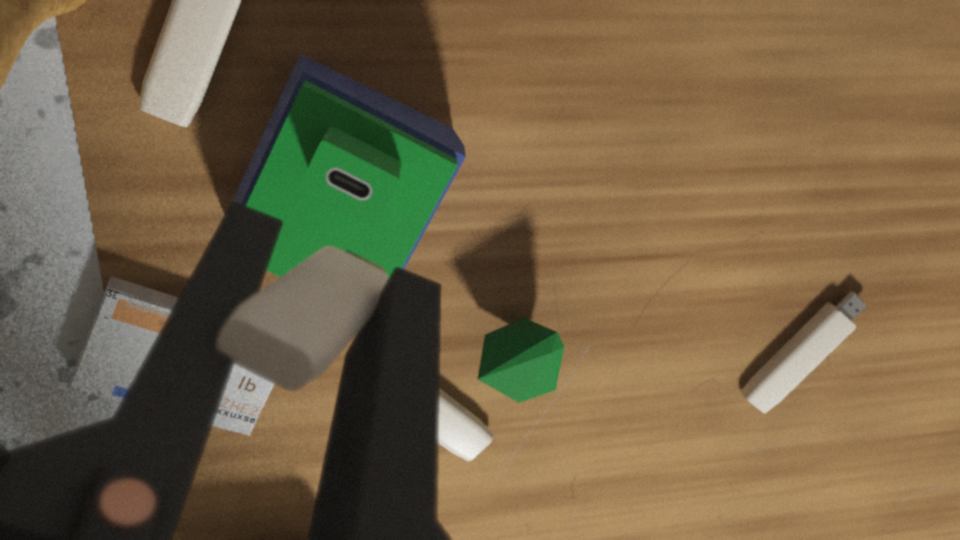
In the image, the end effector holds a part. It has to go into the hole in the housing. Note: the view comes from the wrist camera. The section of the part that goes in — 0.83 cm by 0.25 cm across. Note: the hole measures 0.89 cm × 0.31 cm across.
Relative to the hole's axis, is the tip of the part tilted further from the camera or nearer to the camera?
further
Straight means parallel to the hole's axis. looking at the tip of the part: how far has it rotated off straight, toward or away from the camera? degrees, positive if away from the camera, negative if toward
+5°
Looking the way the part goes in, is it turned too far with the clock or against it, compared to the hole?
Against it
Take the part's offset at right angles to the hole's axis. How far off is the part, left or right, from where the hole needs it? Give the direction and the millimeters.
6.6 mm right
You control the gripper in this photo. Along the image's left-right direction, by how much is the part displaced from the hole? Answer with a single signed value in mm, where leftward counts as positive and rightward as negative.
-6.6 mm
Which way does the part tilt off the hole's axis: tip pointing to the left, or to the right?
right
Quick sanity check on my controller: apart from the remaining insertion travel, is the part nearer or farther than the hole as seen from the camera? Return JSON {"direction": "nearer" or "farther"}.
{"direction": "farther"}
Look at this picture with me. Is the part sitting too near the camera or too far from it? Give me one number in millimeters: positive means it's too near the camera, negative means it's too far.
-2.9 mm
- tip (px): (363, 264)
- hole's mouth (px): (349, 184)
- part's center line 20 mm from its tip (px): (329, 295)
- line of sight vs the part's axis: 19 degrees
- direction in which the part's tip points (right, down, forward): [0.11, -0.23, 0.97]
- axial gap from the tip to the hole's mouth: 33.3 mm
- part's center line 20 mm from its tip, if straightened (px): (351, 313)
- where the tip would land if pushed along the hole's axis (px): (376, 207)
